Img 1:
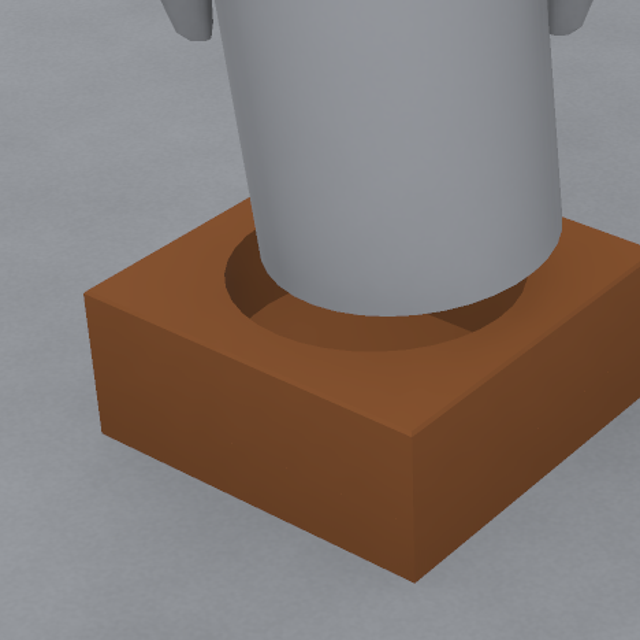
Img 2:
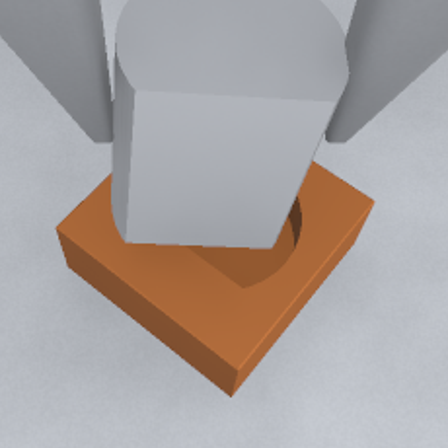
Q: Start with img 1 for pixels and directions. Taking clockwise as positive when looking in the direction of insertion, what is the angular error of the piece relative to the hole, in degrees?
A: -39.7°
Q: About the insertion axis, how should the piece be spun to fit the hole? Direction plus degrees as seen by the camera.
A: CW 39.7°
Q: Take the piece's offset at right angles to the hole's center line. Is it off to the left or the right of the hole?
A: right
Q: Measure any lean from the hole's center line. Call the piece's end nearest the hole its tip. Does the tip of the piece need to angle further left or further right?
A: Further left
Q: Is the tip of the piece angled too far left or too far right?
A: Too far right
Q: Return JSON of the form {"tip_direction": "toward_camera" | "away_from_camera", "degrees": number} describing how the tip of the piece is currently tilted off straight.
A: {"tip_direction": "away_from_camera", "degrees": 1.9}
